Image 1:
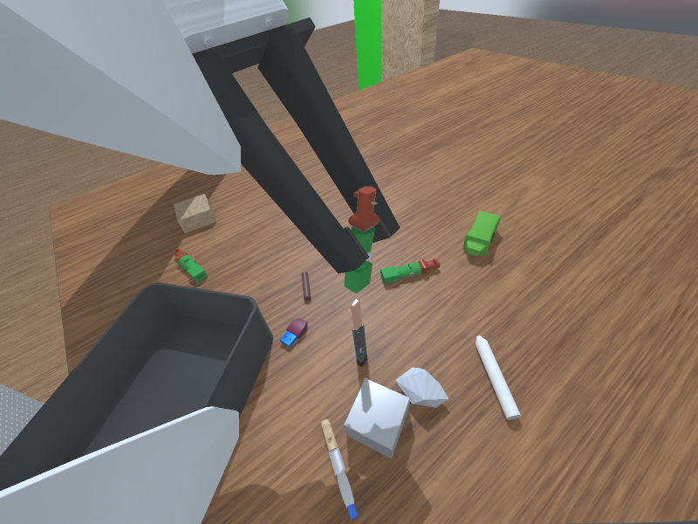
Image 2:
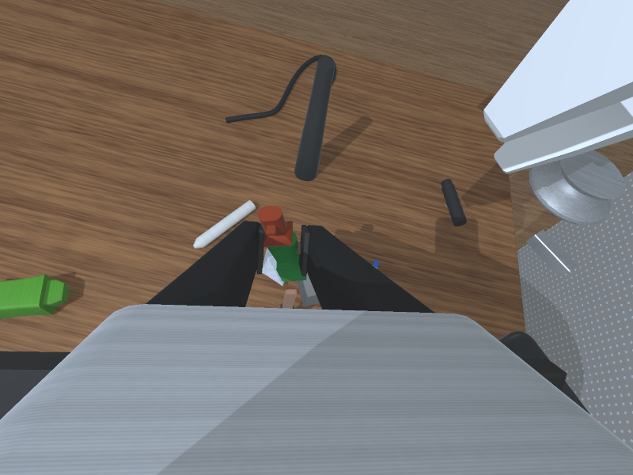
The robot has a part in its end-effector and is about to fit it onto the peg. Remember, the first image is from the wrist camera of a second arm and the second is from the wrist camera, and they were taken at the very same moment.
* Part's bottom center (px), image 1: (357, 285)
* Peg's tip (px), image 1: (355, 302)
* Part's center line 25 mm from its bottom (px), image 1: (360, 252)
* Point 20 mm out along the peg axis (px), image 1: (352, 284)
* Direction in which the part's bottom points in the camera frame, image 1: [-0.07, 0.81, 0.58]
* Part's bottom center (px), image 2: (294, 272)
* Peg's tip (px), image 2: (291, 291)
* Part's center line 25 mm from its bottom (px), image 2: (286, 254)
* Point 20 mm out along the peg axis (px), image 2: (294, 279)
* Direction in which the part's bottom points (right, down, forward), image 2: [0.10, 0.47, 0.88]
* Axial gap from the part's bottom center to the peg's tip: 21.5 mm
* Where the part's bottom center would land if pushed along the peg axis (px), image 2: (291, 285)
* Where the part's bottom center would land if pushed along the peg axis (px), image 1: (359, 304)

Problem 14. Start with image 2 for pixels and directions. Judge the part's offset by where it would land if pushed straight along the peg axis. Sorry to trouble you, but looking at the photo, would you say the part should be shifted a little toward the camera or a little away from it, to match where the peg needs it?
toward

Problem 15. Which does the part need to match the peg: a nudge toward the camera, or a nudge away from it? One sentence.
It needs a nudge toward the camera.

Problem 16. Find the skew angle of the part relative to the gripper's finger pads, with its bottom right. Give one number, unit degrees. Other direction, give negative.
14

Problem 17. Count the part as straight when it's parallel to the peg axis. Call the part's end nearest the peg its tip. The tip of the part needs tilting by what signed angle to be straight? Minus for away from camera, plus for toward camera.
+4°

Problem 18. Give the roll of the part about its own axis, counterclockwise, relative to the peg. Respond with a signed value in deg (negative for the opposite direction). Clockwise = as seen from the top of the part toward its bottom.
-3

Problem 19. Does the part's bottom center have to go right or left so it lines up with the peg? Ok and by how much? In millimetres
0.9 mm right

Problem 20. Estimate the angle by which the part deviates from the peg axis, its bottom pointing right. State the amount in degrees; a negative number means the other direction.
14

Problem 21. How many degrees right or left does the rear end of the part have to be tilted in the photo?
14° right.

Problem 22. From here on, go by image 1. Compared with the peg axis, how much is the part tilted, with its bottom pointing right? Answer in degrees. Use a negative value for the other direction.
-10

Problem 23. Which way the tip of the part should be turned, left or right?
It should be turned to the right.
